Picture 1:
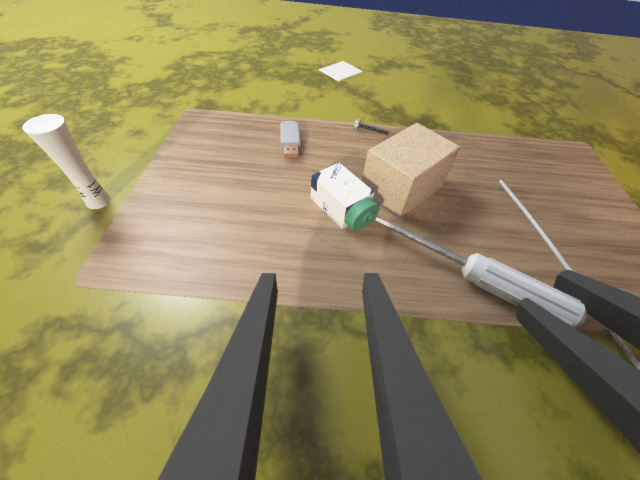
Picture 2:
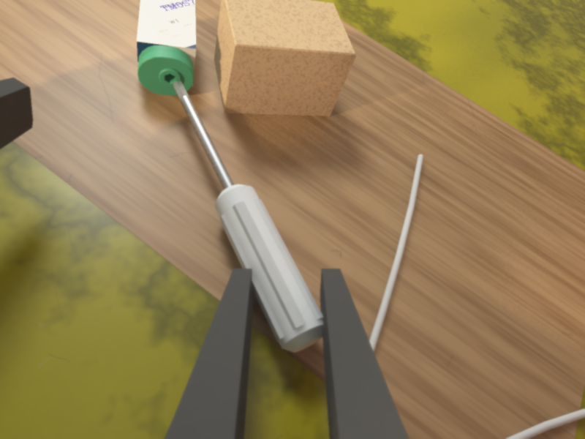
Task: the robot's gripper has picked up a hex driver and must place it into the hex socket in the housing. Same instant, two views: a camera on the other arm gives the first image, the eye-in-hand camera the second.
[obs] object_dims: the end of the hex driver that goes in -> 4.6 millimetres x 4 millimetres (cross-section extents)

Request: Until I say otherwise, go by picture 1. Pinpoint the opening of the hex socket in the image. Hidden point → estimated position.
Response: (369, 217)
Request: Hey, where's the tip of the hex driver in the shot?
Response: (375, 218)
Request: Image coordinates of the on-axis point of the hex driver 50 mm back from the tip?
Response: (445, 253)
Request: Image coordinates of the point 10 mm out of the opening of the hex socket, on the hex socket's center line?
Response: (379, 226)
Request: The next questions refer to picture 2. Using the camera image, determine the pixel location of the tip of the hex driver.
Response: (177, 84)
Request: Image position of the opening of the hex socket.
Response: (170, 78)
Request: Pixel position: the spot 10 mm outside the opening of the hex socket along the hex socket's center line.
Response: (169, 93)
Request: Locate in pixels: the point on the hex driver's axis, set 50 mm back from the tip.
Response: (219, 167)
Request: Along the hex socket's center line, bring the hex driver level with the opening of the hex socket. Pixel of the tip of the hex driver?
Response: (177, 79)
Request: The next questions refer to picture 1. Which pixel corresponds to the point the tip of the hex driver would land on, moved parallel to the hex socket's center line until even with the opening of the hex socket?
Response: (372, 215)
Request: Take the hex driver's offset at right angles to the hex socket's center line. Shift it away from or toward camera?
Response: Toward
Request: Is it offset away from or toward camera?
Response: Away
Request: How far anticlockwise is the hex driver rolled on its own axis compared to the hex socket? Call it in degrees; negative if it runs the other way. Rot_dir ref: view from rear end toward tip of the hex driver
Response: 13.8
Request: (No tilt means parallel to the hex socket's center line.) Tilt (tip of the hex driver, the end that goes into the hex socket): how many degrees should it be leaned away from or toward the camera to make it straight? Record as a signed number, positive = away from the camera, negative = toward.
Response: 13.4°
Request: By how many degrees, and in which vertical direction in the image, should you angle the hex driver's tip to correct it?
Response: 15.3° up
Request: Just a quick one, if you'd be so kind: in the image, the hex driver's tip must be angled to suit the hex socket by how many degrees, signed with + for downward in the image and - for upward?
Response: -15.3°
